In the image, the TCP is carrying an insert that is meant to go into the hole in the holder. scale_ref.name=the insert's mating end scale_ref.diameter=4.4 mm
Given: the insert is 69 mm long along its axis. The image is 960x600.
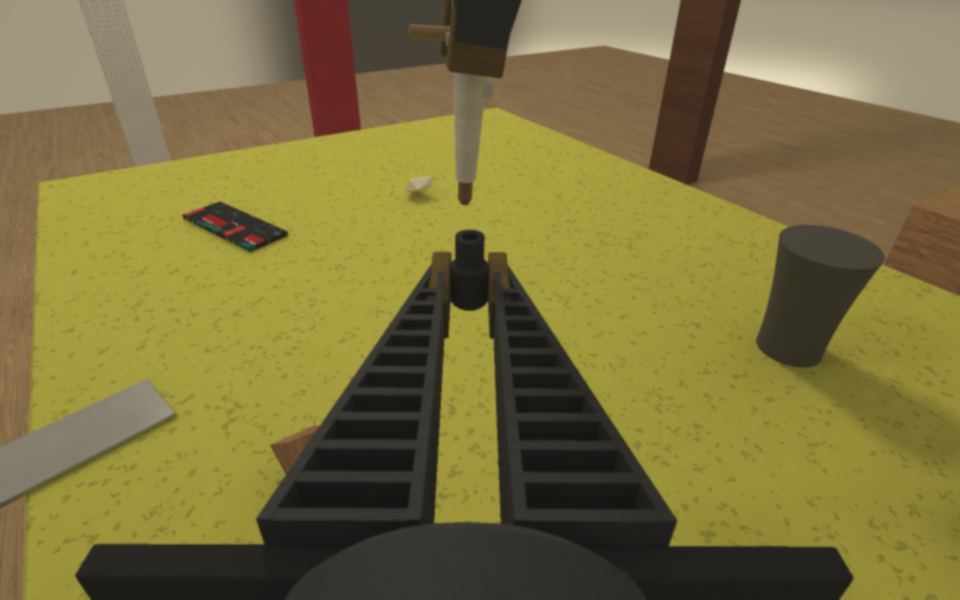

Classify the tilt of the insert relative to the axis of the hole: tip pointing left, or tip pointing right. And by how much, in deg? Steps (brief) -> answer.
Tip at (464, 203)
30 mm back along its center line: (469, 102)
If it were straight, that would be at (464, 102)
The difference has a component of 4.2 px right
At about 3.69 px/mm, that's 4.2 / 3.69 = 1.1 mm
Its back end leans asin(1.1 / 30) = 2° that way, so its tip points left
Final answer: Left, 2°

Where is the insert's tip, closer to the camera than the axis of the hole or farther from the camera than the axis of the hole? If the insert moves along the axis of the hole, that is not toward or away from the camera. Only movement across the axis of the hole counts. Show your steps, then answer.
Tip at (464, 203), hole at (469, 236)
Gap along the axis ≈ 6.3 mm
Pushed straight in, it lands at (464, 222)
Its miss has a component of 14.2 px farther from the camera
Scale that way ≈ 1.59 px/mm
Offset = 14.2 / 1.59 = 8.9 mm
Final answer: Farther

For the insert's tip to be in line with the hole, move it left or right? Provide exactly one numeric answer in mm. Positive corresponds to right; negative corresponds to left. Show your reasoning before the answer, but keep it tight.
Tip at (464, 203), hole at (469, 236)
Gap along the axis ≈ 6.3 mm
Pushed straight in, it lands at (464, 222)
Its miss has a component of 5.3 px left
Scale that way ≈ 3.31 px/mm
Offset = 5.3 / 3.31 = 1.6 mm
Final answer: 1.6
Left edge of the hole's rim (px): (461, 236)
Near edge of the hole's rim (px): (469, 240)
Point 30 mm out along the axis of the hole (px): (470, 136)
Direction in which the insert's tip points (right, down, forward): [-0.05, 0.81, 0.58]
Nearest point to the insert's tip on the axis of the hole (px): (470, 217)
